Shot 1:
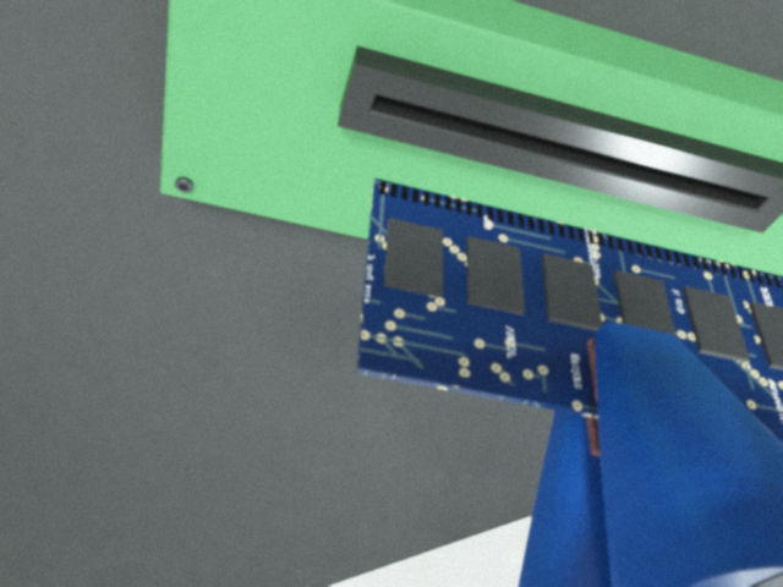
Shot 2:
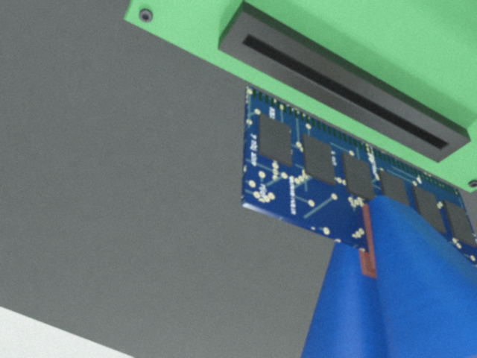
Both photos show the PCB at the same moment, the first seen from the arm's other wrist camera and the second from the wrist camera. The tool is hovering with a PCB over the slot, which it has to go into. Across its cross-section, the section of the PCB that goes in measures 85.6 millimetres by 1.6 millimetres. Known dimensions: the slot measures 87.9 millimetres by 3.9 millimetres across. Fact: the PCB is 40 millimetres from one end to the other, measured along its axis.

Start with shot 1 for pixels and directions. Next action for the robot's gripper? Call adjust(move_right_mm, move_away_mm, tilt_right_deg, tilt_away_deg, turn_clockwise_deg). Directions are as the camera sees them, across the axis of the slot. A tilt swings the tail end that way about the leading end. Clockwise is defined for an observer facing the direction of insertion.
adjust(-0.1, 0.0, 0, 0, 0)
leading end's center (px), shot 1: [593, 232]
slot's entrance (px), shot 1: [579, 157]
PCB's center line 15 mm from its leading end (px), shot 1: [604, 295]
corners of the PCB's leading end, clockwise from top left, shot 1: [385, 179], [782, 274], [776, 279], [383, 185]
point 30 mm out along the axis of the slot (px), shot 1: [599, 268]
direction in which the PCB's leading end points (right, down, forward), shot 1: [0.04, -0.79, 0.61]
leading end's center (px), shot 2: [364, 144]
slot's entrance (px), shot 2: [355, 99]
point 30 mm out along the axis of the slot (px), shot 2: [368, 166]
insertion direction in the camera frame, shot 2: [0.04, -0.78, 0.62]
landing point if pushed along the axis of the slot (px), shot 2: [355, 99]
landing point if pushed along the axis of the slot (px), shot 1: [579, 157]
